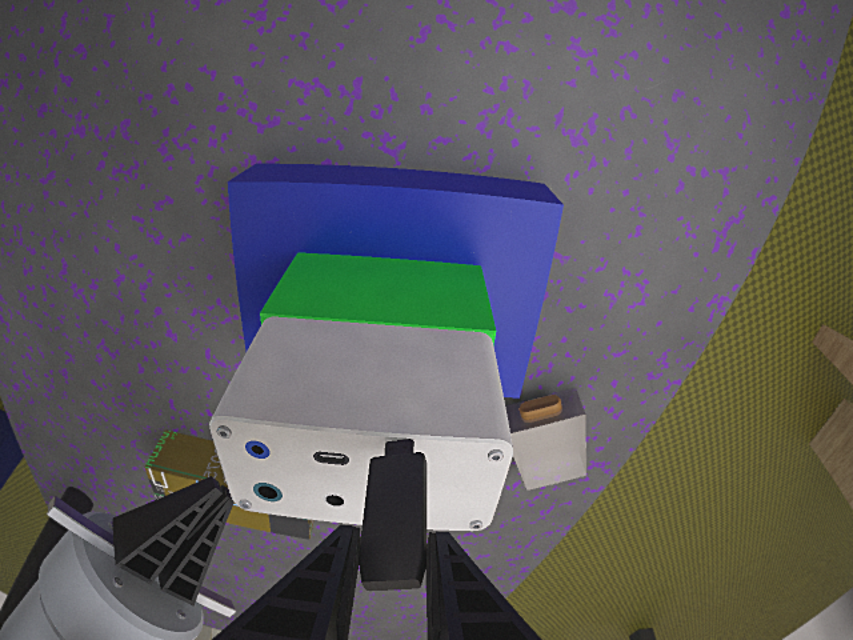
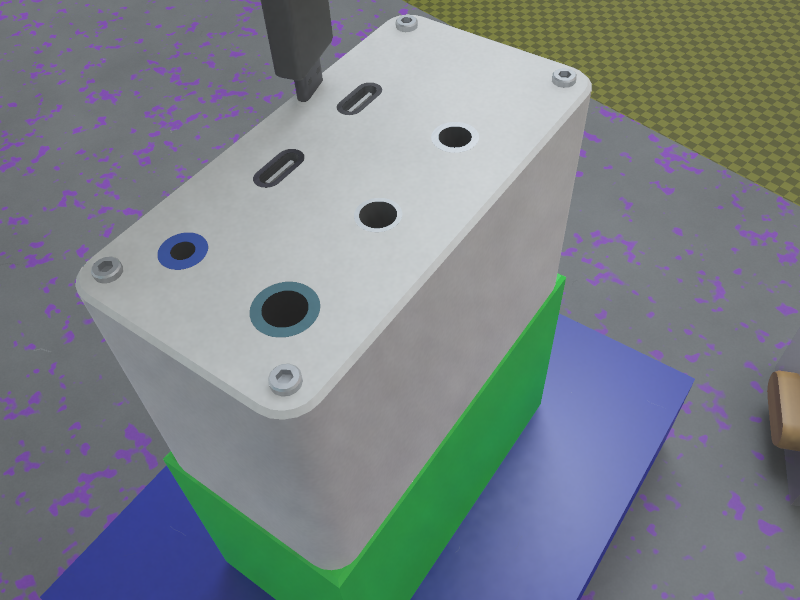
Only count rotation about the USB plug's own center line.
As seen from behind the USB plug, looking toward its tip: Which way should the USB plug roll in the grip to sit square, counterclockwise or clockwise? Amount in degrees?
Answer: Clockwise, 15.1°

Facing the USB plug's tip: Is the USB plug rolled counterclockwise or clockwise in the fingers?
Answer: Clockwise

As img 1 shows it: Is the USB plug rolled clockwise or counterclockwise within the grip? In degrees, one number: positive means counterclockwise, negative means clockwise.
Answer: 15.1

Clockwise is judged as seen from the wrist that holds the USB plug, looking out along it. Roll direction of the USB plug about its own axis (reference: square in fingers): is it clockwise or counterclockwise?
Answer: Counterclockwise

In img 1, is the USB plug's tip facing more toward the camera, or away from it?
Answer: Away
